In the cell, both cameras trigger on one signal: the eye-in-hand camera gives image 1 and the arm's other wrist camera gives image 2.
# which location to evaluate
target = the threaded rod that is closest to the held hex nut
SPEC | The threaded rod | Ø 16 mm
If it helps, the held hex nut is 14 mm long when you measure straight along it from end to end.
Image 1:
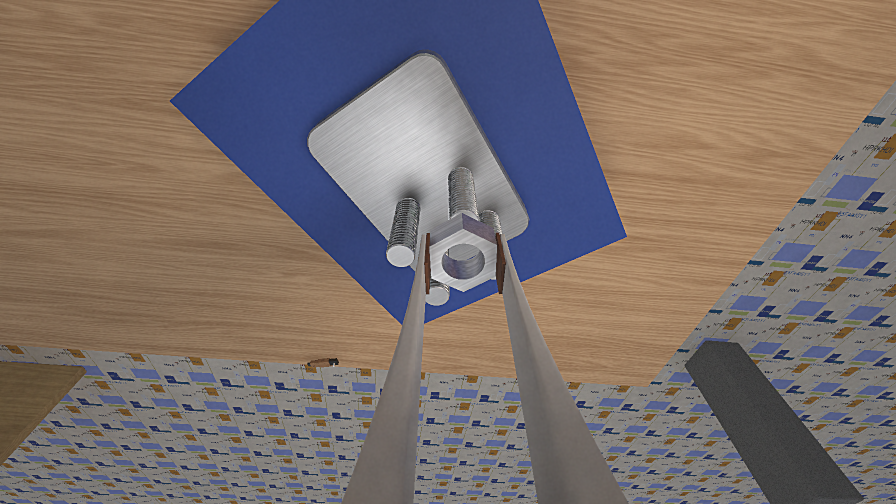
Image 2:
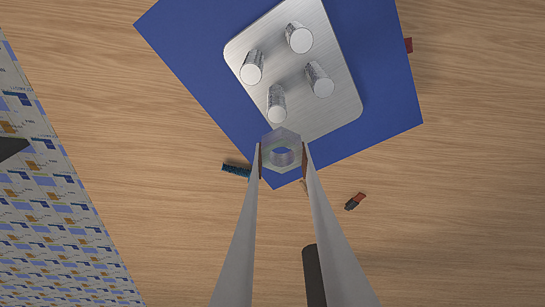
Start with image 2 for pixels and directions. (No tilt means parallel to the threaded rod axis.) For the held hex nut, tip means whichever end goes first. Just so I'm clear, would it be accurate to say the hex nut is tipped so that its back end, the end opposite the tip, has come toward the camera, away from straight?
No
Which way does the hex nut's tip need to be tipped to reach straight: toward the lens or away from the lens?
Away from the lens, by 5°.
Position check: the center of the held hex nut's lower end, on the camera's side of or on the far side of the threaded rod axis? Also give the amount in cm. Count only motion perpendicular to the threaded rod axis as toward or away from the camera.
far side, 0.86 cm
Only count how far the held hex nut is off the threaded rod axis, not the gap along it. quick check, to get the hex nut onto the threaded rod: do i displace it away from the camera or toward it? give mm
toward the camera, 8.6 mm
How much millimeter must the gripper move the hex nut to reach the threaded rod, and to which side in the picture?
1.7 mm to the left
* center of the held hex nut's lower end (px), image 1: [461, 244]
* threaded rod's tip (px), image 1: [464, 223]
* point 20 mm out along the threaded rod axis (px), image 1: [465, 247]
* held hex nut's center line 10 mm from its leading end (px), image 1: [462, 257]
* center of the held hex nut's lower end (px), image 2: [281, 144]
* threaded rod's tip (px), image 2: [276, 114]
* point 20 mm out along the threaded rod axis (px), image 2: [277, 127]
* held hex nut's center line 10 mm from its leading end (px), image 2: [281, 153]
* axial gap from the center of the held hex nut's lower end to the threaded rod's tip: 2.87 cm
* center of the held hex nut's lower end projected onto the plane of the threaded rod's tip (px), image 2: [279, 124]
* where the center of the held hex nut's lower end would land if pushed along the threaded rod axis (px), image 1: [459, 209]
